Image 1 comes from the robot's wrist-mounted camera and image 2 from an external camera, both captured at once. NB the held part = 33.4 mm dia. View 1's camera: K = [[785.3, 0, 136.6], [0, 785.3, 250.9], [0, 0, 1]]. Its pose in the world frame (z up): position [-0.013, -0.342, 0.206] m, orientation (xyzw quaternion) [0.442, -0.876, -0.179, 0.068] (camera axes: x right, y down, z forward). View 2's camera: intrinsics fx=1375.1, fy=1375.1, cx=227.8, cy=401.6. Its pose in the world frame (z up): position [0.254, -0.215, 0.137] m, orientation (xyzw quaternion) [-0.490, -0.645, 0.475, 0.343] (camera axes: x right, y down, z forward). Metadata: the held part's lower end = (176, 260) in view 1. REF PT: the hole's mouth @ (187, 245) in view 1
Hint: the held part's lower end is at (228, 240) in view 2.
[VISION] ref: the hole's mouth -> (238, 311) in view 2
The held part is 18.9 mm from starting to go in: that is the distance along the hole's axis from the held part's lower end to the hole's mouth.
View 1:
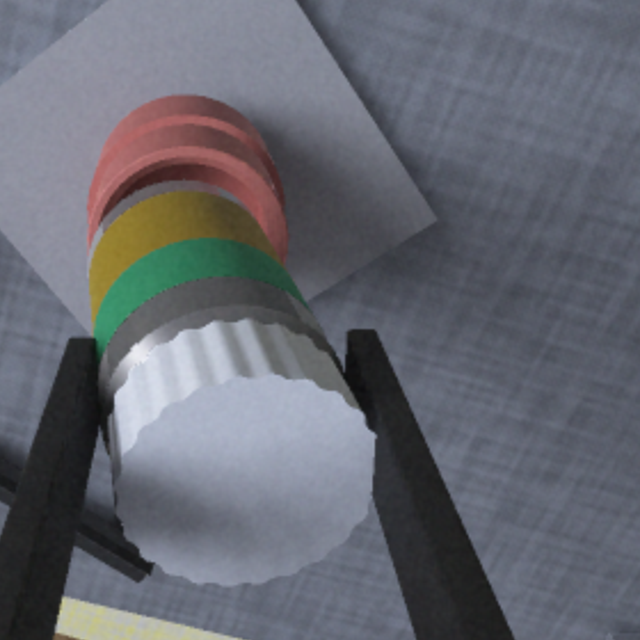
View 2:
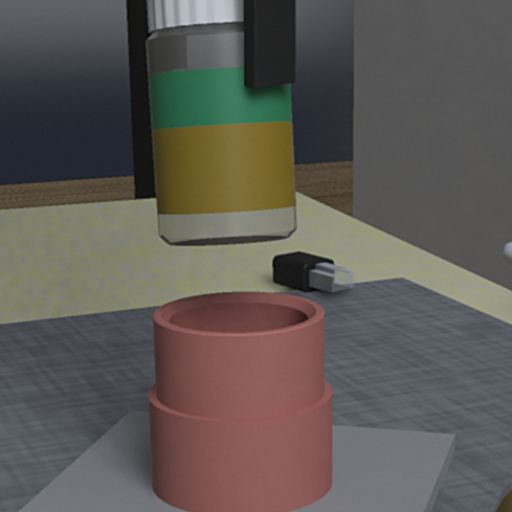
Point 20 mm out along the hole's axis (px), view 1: (189, 284)
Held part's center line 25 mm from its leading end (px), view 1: (198, 328)
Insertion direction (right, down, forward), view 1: [0.04, -0.37, 0.93]
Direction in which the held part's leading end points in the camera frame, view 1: [-0.09, -0.42, 0.90]
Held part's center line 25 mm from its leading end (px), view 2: (222, 135)
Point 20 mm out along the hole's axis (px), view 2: (236, 232)
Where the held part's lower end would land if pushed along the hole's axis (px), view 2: (230, 316)
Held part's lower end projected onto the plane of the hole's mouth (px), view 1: (175, 225)
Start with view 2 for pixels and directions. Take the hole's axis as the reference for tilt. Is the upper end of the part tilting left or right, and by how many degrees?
Left, 2.0 degrees
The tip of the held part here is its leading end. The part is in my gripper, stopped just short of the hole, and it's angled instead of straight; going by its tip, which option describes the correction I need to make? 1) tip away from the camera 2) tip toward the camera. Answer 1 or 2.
1
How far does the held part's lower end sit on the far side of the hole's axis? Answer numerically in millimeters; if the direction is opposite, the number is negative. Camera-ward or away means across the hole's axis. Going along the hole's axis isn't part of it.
-4.7
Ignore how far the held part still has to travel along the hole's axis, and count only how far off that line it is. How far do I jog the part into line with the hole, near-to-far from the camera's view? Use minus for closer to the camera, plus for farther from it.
+4.7 mm
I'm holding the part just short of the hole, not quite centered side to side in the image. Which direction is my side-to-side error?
Leftward.
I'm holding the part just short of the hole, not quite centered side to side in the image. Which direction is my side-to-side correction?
Rightward.
